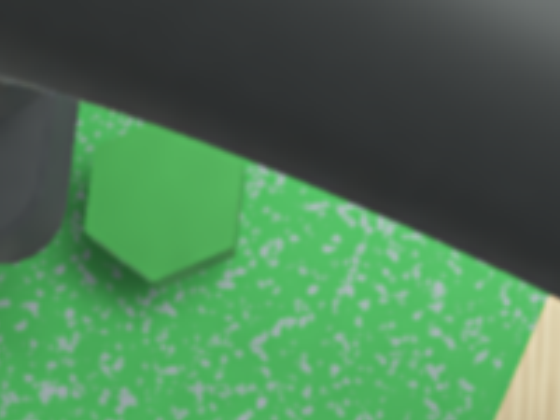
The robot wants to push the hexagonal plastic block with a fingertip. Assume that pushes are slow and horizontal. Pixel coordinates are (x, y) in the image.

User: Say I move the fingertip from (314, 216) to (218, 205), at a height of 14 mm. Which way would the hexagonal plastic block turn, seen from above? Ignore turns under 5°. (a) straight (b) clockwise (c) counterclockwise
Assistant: a
